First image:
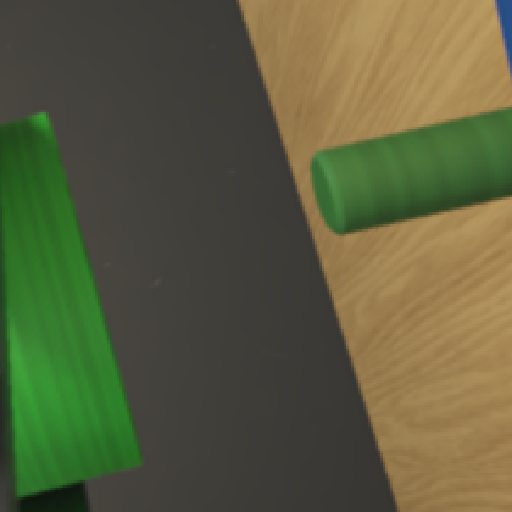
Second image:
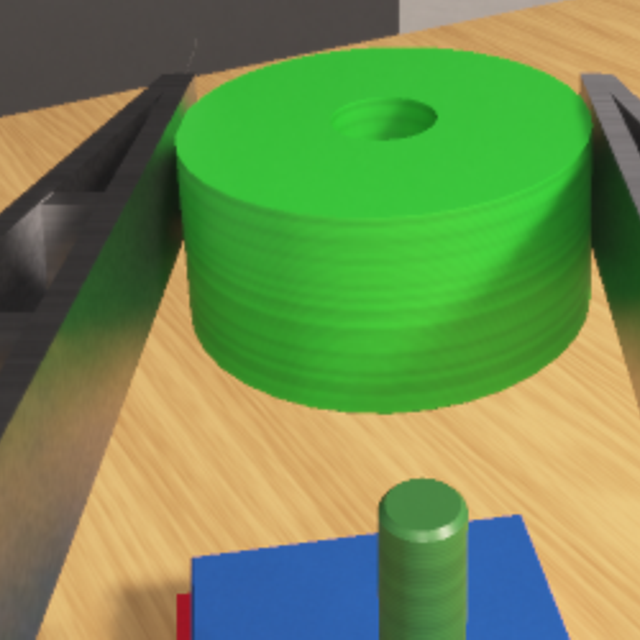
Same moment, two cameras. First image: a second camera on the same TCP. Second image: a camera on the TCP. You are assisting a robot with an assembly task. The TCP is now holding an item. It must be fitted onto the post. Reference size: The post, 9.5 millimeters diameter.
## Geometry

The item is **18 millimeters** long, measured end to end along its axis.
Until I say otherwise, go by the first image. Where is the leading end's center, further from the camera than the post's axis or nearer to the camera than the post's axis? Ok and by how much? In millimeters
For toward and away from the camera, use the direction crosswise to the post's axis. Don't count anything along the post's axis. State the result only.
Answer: Nearer, 1 mm

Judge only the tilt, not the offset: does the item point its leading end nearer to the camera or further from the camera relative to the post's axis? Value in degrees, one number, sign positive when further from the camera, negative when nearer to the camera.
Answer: 0.7

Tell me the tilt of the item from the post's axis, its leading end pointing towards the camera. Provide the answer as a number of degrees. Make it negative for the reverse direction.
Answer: -0.7
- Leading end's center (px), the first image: (94, 282)
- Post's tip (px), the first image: (322, 194)
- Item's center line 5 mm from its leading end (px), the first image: (49, 294)
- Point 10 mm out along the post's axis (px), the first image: (231, 215)
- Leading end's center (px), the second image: (390, 289)
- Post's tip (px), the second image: (422, 503)
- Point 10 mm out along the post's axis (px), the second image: (423, 420)
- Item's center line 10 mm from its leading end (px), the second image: (387, 196)
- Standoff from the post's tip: 26 mm
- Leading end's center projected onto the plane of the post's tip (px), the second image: (391, 519)
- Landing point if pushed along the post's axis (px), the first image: (333, 229)
